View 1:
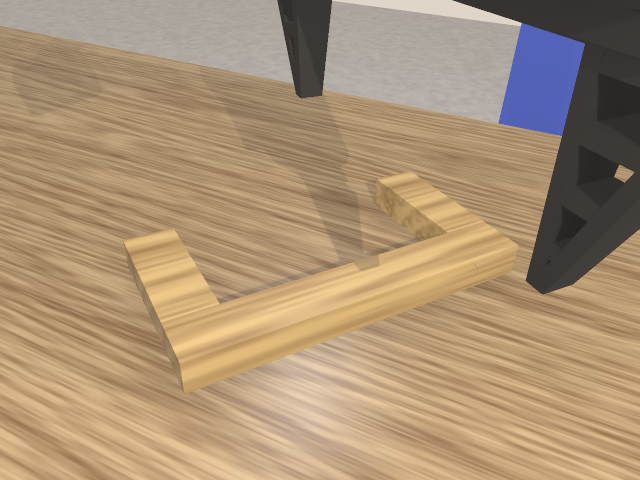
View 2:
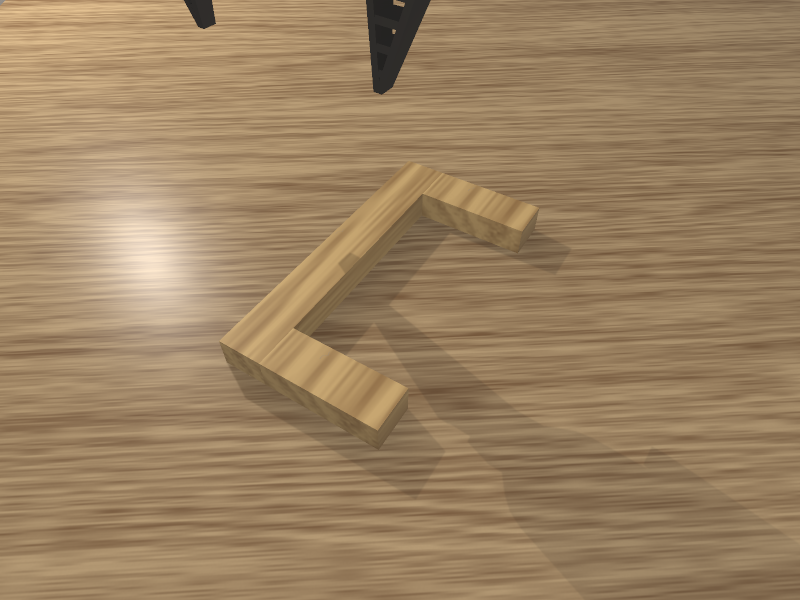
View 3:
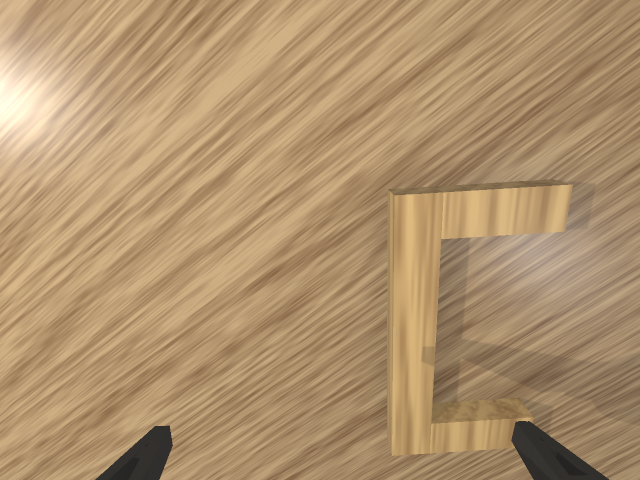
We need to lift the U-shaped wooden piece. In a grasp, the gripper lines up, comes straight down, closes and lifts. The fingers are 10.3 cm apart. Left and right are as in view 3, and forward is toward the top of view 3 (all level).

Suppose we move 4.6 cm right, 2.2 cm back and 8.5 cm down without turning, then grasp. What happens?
It's held firmly, and lifts cleanly.
